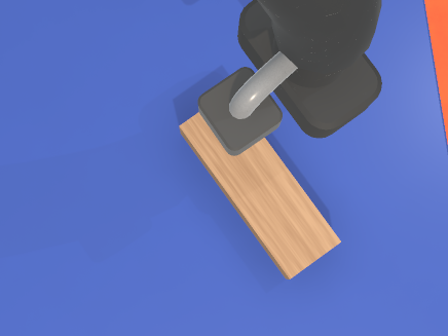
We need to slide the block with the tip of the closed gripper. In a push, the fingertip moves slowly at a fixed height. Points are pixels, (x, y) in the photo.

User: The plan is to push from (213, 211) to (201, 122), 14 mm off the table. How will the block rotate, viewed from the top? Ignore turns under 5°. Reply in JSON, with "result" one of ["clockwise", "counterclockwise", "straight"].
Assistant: {"result": "clockwise"}
